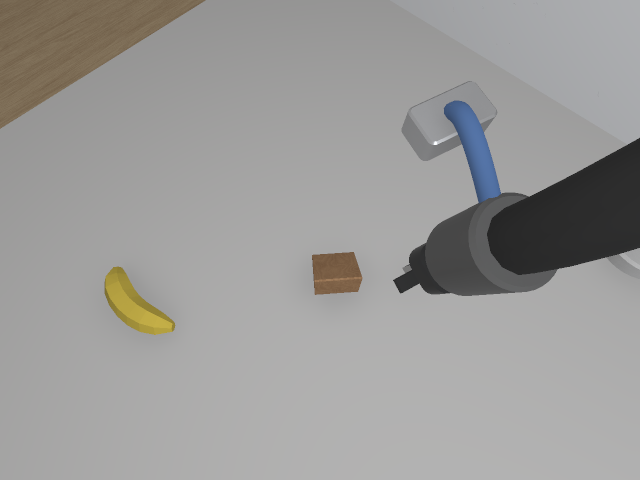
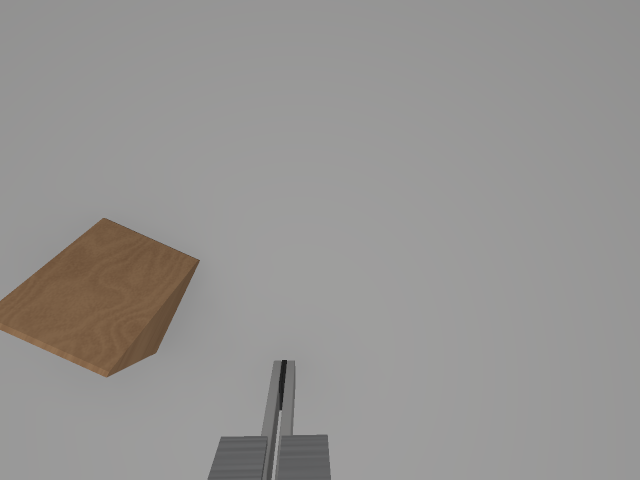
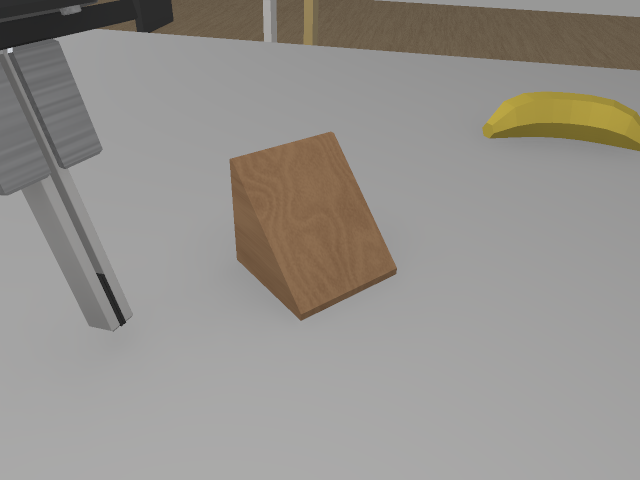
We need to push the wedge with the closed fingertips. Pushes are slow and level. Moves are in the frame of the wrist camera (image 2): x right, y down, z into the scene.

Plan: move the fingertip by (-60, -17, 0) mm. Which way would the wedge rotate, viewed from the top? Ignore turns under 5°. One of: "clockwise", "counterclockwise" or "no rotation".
clockwise

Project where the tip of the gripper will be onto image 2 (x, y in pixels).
(143, 331)

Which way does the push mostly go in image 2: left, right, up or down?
left
